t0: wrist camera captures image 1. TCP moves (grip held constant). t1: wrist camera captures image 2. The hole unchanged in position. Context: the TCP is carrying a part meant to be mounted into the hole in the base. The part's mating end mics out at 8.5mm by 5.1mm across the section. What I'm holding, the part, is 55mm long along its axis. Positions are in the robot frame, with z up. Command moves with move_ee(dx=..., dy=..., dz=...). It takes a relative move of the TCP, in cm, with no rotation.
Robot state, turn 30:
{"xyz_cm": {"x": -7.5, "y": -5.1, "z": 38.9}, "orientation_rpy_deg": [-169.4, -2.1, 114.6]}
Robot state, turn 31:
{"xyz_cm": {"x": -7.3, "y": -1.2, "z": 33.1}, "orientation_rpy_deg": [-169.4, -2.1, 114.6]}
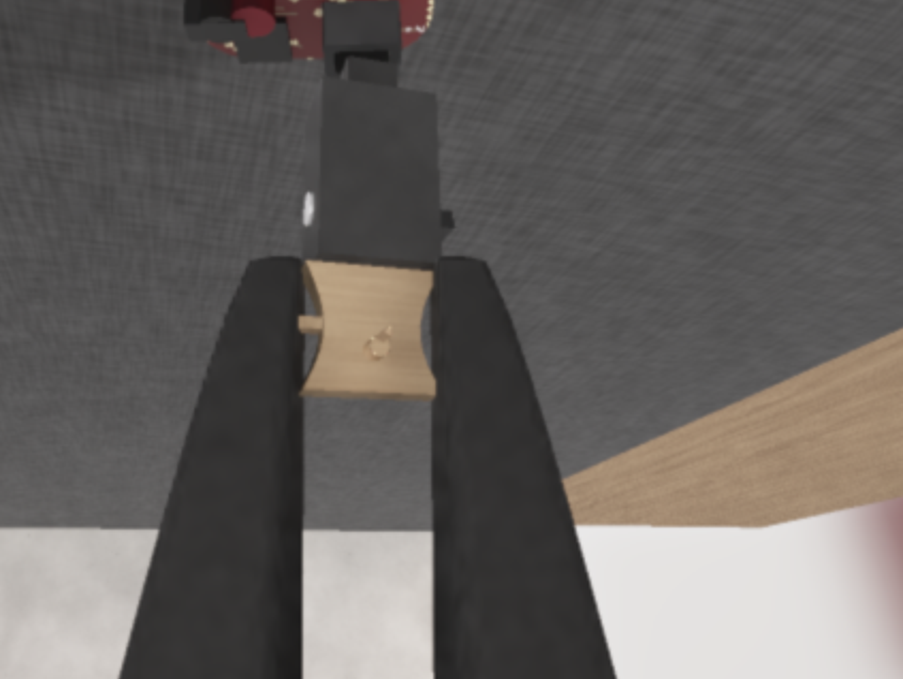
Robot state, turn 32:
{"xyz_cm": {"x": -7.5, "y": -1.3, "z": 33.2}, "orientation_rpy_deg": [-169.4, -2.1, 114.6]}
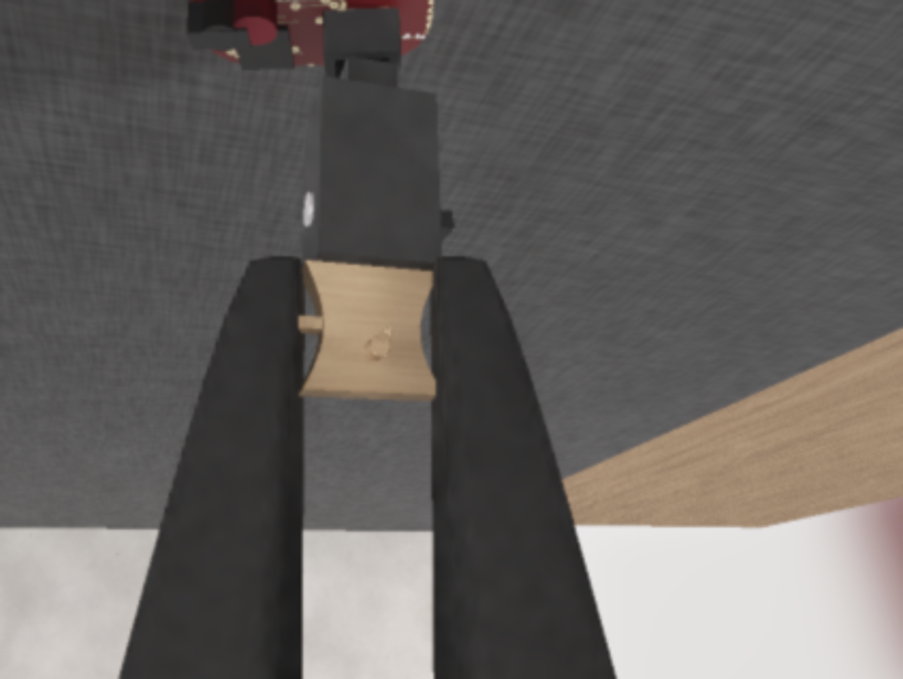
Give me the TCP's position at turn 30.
{"x": -7.5, "y": -5.1, "z": 38.9}
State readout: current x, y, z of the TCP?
{"x": -7.5, "y": -1.3, "z": 33.2}
